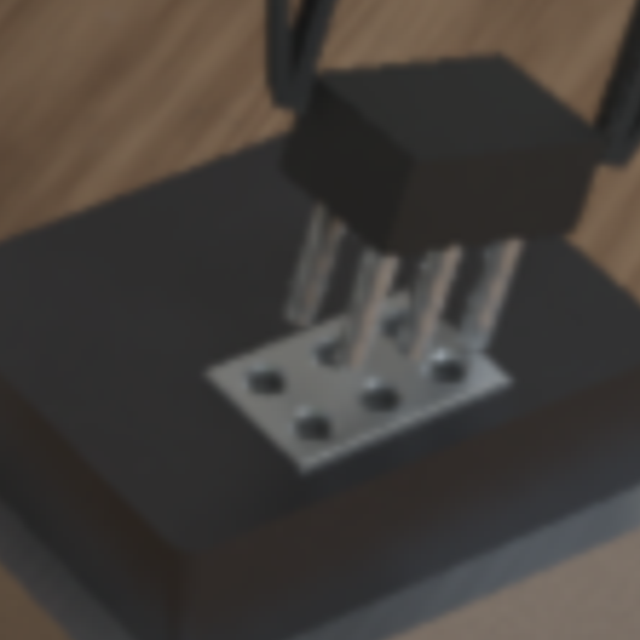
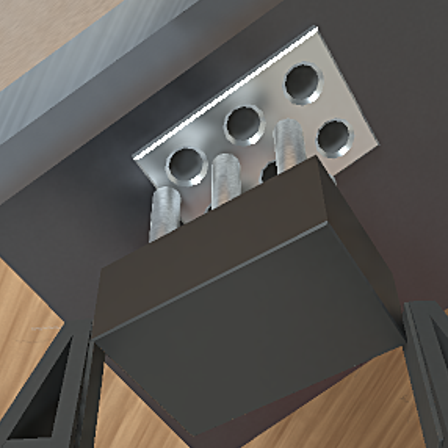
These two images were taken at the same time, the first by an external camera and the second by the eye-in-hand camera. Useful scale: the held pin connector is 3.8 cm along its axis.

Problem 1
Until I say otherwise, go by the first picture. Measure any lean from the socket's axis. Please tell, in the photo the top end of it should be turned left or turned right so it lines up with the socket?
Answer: left
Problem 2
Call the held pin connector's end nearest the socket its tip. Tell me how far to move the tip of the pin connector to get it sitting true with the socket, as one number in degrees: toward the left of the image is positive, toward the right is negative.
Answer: -13°
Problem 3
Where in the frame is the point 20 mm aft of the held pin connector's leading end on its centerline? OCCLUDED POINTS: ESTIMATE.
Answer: (424,211)
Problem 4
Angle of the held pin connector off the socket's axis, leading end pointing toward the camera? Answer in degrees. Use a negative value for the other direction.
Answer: 11
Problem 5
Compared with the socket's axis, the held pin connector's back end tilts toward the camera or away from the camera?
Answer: away
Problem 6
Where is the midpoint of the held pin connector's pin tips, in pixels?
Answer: (386,329)
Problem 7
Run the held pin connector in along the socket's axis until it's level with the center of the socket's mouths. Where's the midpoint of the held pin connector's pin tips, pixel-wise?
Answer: (384,351)
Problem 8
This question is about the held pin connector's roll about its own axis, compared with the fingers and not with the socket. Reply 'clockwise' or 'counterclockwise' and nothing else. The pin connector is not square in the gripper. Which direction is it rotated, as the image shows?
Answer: counterclockwise
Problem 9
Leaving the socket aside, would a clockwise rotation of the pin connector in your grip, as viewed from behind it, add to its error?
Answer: No
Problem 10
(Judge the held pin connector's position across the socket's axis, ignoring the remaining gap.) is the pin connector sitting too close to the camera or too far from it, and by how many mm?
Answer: too far from the camera, 5.4 mm
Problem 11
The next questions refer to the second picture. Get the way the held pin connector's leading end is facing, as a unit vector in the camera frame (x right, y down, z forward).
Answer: [-0.05, -0.69, 0.72]
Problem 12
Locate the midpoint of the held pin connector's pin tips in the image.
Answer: (244,191)
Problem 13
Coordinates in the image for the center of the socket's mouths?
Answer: (262,152)
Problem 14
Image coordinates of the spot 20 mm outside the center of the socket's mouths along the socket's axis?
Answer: (298,199)
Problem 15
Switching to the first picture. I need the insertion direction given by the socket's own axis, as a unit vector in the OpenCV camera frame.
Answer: [-0.02, 0.69, 0.73]
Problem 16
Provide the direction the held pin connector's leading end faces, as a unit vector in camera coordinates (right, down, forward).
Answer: [-0.25, 0.78, 0.58]
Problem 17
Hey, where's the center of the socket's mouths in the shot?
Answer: (356,373)
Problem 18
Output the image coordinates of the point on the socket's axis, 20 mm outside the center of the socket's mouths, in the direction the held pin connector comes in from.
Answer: (363,265)
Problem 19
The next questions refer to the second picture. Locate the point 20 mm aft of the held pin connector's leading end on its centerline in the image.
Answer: (248,264)
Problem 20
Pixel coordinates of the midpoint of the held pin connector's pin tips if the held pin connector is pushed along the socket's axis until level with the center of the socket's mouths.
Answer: (238,181)
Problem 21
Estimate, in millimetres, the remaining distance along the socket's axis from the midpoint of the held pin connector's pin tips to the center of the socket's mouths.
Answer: 4.3 mm
